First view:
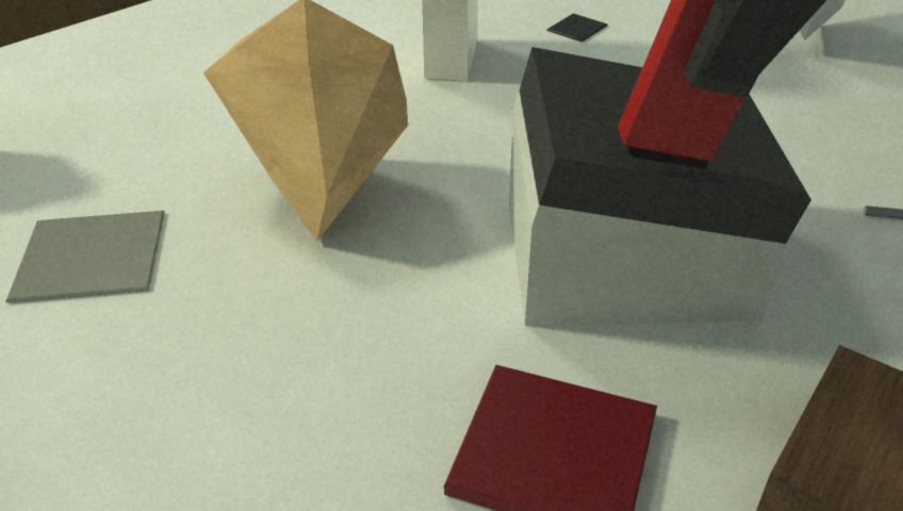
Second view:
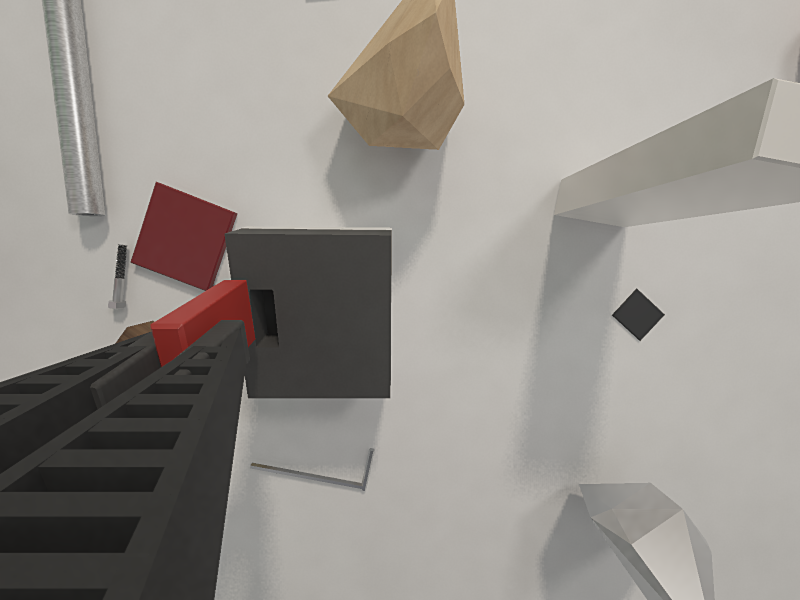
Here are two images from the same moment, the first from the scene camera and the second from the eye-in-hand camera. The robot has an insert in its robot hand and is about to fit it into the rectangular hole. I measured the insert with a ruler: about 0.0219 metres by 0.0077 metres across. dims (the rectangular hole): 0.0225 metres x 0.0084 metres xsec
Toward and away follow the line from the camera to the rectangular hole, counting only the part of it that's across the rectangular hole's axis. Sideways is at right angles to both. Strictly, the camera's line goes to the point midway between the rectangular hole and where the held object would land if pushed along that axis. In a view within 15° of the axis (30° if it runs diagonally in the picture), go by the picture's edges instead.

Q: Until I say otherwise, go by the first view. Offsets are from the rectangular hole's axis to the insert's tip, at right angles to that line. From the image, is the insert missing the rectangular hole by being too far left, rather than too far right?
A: Yes
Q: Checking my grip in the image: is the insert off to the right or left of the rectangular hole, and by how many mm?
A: Left, 2.6 mm
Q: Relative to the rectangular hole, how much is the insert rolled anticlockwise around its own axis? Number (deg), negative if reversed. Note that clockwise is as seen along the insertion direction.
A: 1
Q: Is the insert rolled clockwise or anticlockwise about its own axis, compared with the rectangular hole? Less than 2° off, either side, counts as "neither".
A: neither
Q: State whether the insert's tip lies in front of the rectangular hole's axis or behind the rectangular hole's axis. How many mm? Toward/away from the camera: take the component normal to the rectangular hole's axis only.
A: in front, 7.4 mm
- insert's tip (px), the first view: (663, 146)
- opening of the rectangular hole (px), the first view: (671, 154)
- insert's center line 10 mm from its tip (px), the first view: (680, 109)
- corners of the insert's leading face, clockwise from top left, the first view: (619, 130), (700, 146), (707, 161), (624, 146)
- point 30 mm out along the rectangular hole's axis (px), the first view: (721, 41)
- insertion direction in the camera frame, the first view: [-0.21, 0.76, 0.62]
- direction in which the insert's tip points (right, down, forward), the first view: [-0.23, 0.74, 0.63]
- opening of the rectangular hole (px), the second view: (264, 319)
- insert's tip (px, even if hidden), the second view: (240, 309)
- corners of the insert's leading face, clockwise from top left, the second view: (226, 280), (245, 280), (254, 337), (236, 337)
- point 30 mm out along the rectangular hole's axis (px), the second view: (227, 358)
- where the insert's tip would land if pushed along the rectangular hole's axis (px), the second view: (246, 304)
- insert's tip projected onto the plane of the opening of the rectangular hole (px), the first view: (655, 164)
